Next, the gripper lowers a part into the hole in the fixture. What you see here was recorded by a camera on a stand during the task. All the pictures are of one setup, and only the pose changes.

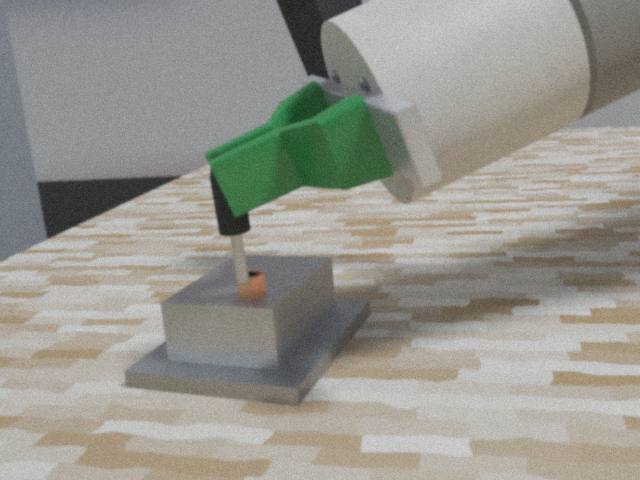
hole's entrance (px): [250, 274]
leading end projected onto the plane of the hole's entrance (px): [243, 283]
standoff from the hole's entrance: 0 mm

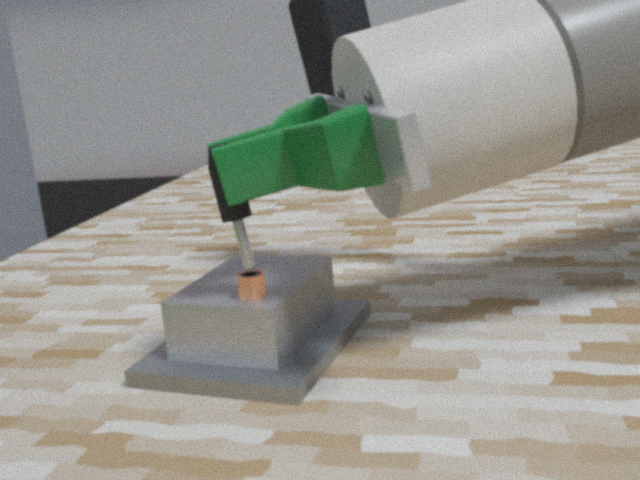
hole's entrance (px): [250, 274]
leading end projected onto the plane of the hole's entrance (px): [251, 275]
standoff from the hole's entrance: 2 mm

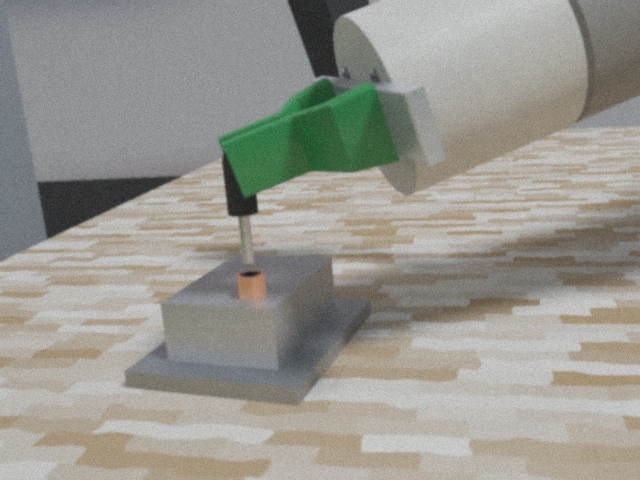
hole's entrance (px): [250, 274]
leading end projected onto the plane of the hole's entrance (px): [250, 274]
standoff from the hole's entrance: 4 mm

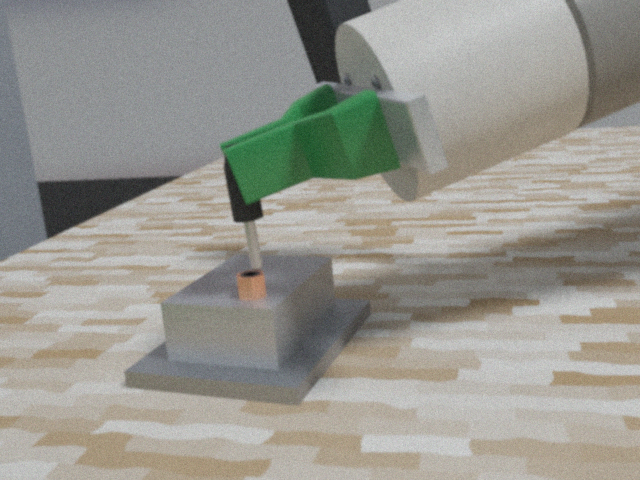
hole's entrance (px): [250, 274]
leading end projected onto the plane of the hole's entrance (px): [258, 272]
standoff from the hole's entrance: 2 mm

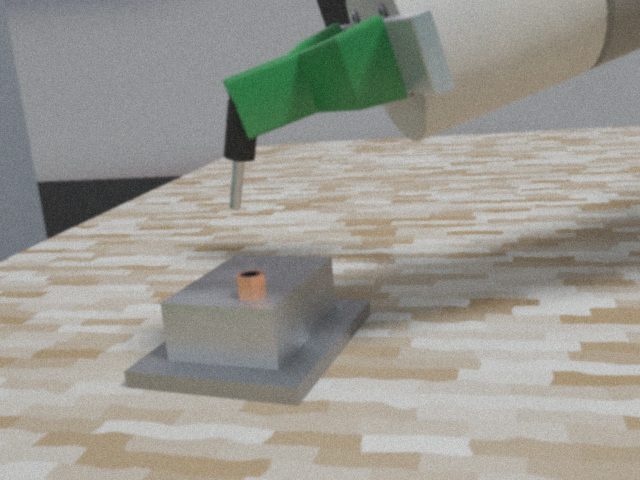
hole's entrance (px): [250, 274]
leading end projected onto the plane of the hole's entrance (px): [242, 273]
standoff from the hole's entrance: 23 mm

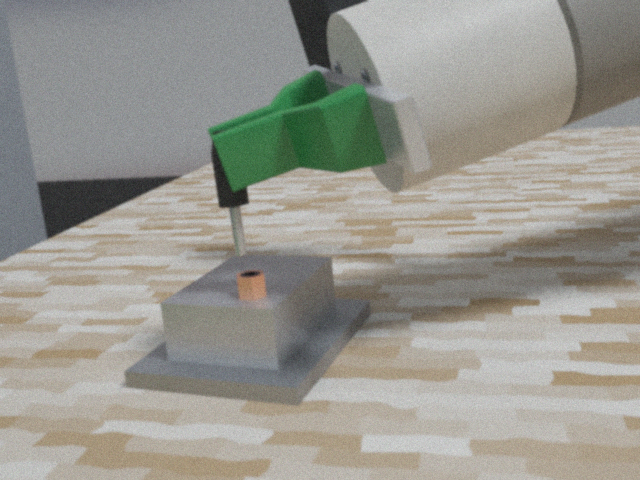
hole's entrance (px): [250, 274]
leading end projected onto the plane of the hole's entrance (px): [243, 273]
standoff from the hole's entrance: 6 mm
